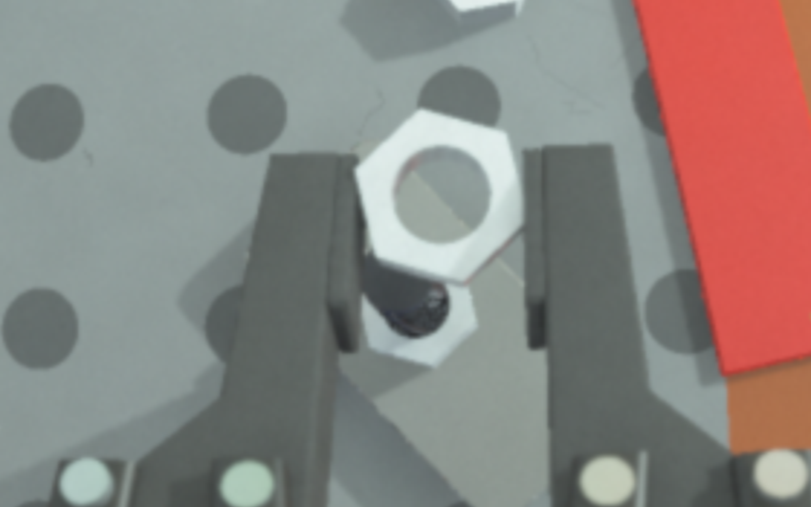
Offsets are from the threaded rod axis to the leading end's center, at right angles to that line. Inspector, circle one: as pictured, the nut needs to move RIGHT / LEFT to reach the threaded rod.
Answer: Left

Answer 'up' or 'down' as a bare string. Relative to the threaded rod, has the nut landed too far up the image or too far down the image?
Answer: up

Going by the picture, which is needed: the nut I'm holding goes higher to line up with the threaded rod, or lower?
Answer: lower
